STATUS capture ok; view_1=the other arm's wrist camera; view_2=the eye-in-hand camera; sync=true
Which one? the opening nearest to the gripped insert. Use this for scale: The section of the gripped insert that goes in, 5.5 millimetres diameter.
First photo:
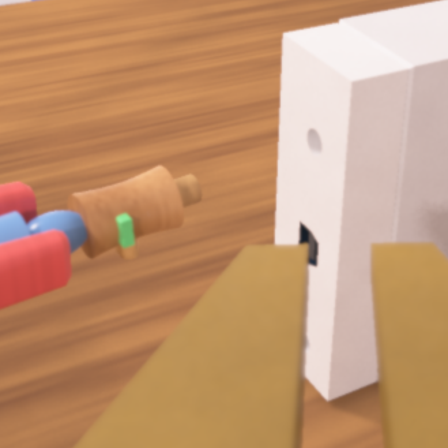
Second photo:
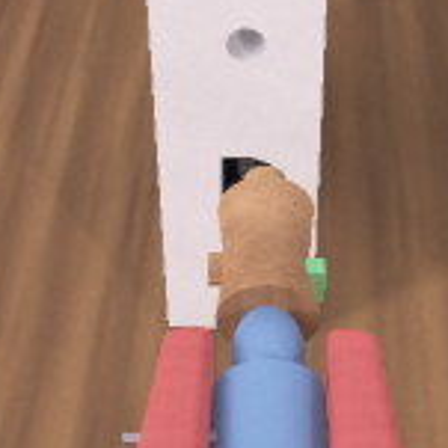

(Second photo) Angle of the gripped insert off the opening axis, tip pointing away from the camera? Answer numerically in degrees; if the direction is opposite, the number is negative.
-4
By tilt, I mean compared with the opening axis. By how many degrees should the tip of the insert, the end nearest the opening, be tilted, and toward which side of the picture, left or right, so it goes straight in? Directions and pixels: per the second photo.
2° to the right
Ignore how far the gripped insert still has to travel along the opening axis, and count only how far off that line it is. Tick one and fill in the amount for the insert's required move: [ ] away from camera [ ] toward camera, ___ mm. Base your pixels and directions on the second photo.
Toward camera, 1.2 mm
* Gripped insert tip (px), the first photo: [195, 187]
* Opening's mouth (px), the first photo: [314, 142]
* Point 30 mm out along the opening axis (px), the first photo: [177, 176]
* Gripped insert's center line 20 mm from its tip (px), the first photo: [93, 222]
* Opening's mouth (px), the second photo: [245, 45]
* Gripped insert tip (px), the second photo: [265, 180]
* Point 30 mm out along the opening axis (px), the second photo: [239, 183]
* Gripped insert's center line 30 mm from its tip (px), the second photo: [268, 376]
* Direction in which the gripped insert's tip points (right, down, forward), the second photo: [0.00, -0.68, 0.73]
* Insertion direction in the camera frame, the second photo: [0.03, -0.63, 0.77]
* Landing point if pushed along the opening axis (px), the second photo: [267, 52]
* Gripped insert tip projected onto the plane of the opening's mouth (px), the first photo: [322, 154]
